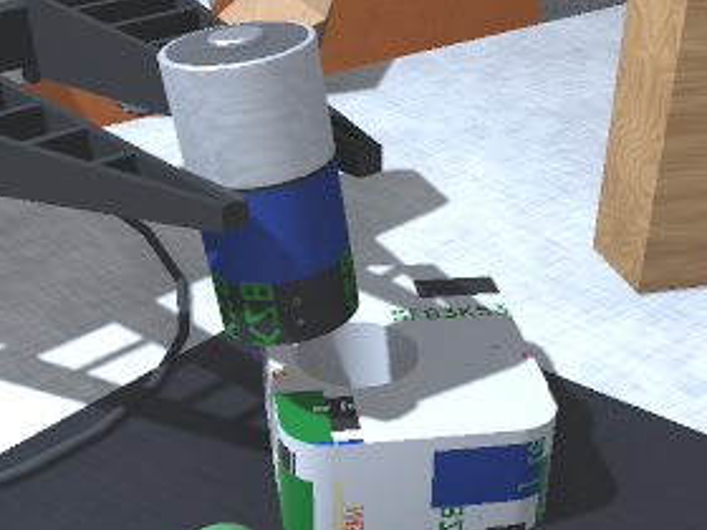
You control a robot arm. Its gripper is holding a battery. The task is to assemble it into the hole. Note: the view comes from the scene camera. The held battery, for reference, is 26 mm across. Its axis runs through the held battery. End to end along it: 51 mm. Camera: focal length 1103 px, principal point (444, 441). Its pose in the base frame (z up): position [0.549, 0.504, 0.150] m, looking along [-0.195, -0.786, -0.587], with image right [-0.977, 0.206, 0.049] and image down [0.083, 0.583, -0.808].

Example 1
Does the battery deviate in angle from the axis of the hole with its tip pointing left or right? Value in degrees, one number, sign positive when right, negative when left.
8

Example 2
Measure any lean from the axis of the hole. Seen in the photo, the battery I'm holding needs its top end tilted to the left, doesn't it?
No

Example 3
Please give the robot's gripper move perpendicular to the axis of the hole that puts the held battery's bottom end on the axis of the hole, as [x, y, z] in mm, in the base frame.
[-14.7, -14.6, 0.0]

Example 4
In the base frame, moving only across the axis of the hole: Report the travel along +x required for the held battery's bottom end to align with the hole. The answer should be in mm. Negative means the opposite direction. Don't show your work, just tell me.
-15

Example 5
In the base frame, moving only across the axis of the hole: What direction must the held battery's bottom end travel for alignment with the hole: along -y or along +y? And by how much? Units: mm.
-y, 15 mm

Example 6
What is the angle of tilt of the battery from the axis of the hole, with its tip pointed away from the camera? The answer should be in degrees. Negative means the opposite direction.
-1

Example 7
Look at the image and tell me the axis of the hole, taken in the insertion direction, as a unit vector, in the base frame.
[0.00, 0.00, -1.00]

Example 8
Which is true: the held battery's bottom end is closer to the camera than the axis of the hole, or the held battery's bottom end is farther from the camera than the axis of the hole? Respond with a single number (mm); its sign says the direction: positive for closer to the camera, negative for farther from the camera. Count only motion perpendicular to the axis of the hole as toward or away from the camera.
16

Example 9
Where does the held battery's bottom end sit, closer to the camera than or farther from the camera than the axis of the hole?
Closer
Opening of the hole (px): (357, 352)
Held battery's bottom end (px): (291, 311)
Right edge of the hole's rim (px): (419, 352)
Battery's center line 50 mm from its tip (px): (236, 41)
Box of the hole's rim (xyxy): [294, 321, 419, 387]
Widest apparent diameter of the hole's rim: 125 px
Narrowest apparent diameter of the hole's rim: 65 px
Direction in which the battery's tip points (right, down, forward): [0.10, 0.81, 0.58]
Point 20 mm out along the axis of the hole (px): (357, 267)
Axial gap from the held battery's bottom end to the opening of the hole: 19 mm
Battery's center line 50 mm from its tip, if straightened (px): (281, 41)
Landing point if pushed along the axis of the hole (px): (294, 395)
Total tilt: 8°
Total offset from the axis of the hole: 21 mm
